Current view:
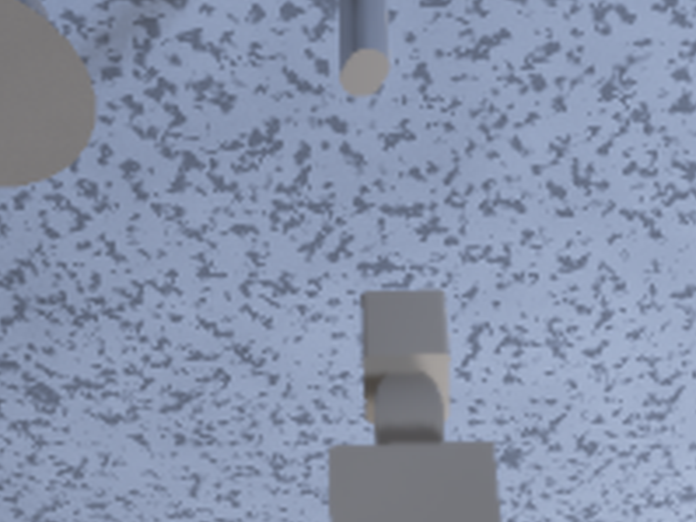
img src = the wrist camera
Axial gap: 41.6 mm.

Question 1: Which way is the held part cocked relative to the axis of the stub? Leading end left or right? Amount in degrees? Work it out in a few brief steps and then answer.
Leading end at (403, 324)
20 mm back along its center line: (410, 459)
If it were straight, that would be at (410, 459)
The difference has a component of 0.0 px right
At about 9.01 px/mm, that's 0.0 / 9.01 = 0.0 mm
Its tail end leans asin(0.0 / 20) = 0° that way
So: 0°
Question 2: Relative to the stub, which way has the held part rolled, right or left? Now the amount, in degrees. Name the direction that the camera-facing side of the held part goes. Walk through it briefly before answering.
Across its leading end, its midline runs from (362, 325) to (444, 323)
Matched to the stub, that would run from (367, 310) to (438, 337)
So it's rolled about 31° left
So: left, 31°
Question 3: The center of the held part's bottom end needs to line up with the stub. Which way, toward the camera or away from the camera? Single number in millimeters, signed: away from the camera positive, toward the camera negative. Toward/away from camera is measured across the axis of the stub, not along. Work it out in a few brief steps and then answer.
Leading end at (403, 324), stub at (364, 73)
Gap along the axis ≈ 41.6 mm
Pushed straight on, it lands at (392, 94)
Its miss has a component of 21.6 px away from the camera
Scale that way ≈ 6.32 px/mm
Offset = 21.6 / 6.32 = 3.4 mm
So: -3.4
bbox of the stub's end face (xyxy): [339, 48, 389, 96]
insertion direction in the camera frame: [-0.06, -0.85, 0.52]
